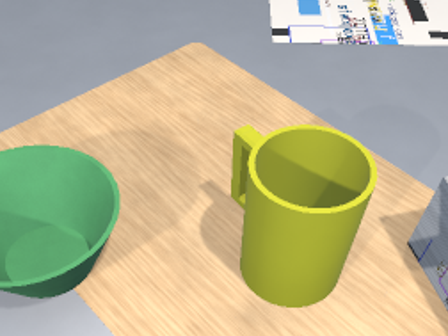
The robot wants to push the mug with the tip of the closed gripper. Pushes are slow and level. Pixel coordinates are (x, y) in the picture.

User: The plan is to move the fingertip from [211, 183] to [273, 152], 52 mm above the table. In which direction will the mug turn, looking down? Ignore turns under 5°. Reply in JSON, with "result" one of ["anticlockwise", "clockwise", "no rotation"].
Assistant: {"result": "clockwise"}
